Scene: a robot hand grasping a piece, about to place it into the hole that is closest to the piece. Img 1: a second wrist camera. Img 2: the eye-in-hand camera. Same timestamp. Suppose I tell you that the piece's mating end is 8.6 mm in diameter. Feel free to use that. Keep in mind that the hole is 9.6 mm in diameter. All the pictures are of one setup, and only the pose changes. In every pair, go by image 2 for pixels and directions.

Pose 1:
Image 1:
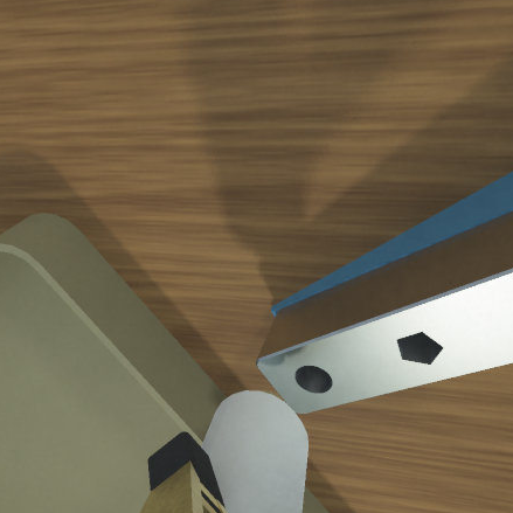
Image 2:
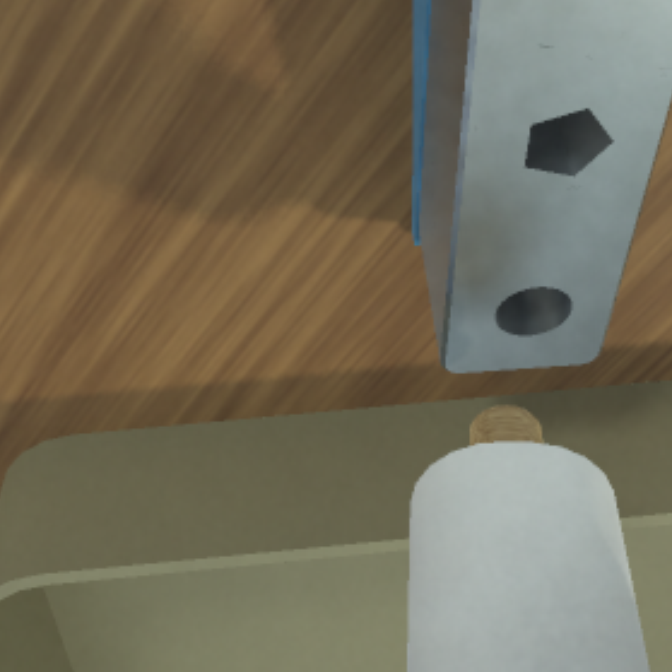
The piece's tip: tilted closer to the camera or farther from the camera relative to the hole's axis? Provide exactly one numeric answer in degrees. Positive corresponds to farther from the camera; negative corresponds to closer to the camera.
+15

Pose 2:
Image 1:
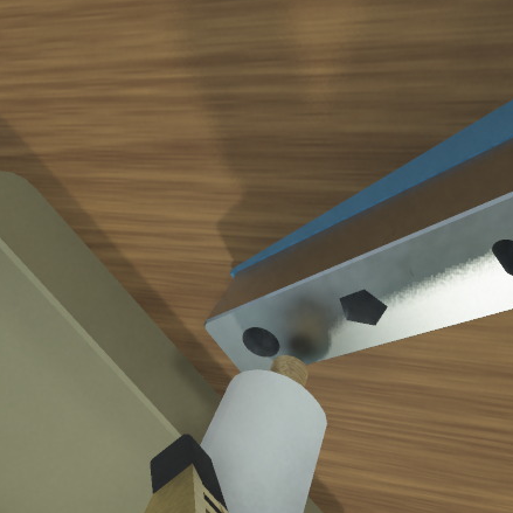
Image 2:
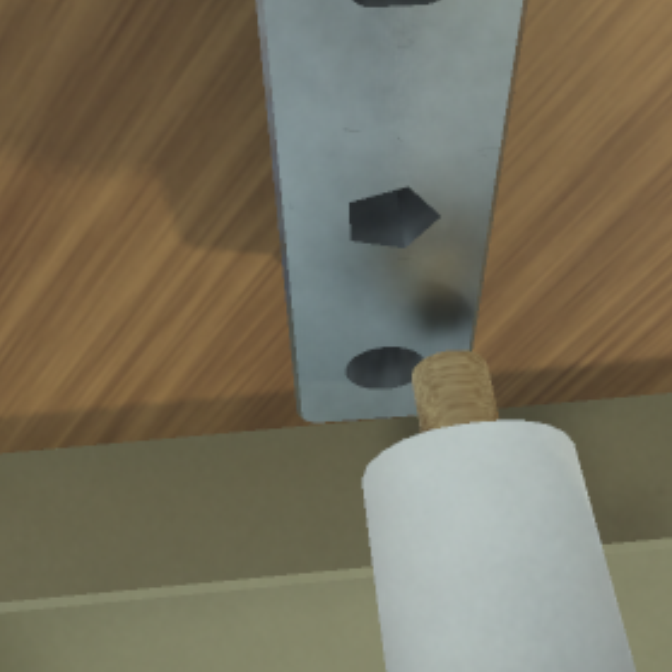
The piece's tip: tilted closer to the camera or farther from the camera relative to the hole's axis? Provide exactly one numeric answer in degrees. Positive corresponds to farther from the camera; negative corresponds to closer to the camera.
0

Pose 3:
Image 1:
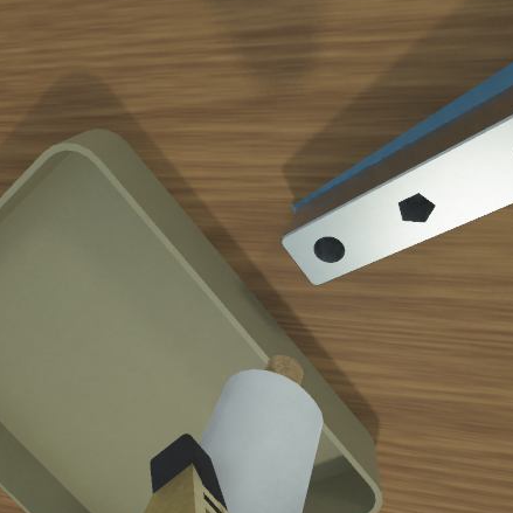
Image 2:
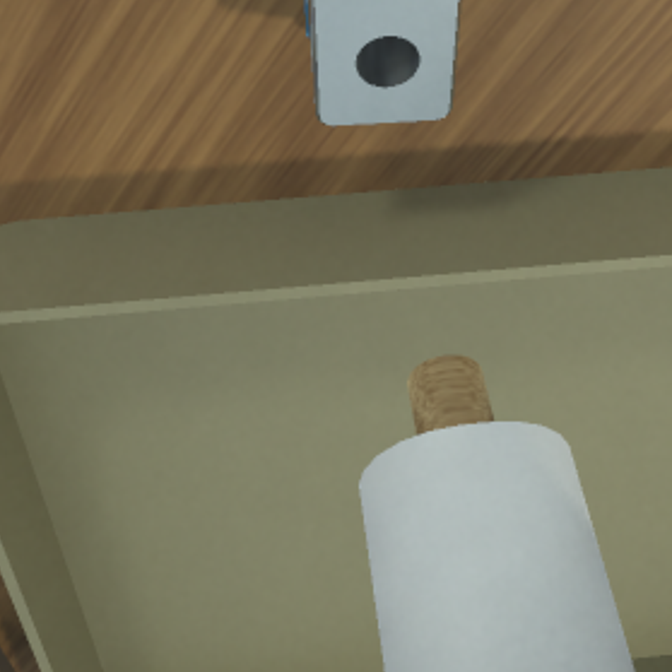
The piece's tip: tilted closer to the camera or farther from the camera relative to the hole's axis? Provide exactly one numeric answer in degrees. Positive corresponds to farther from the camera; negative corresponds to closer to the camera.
-1

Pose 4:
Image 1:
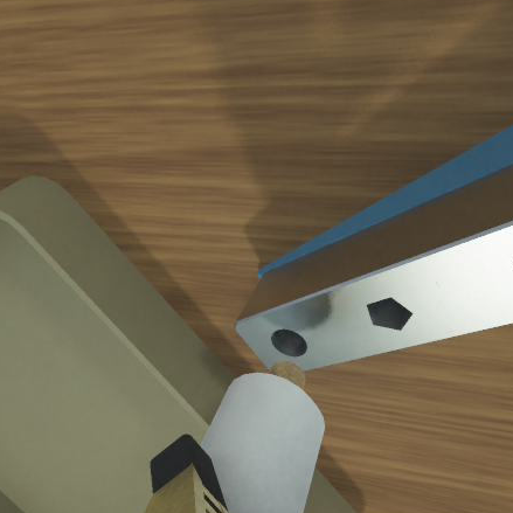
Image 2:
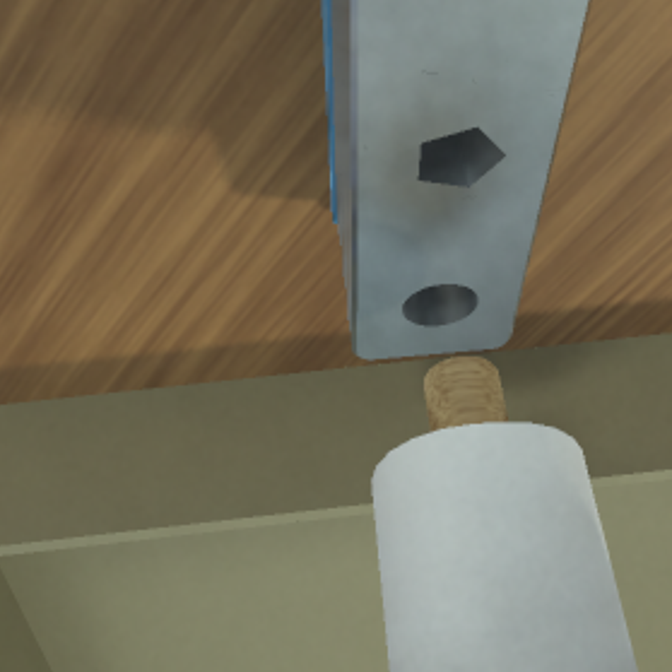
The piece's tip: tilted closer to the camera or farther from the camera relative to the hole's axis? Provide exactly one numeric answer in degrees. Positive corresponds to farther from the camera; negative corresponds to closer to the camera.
+5
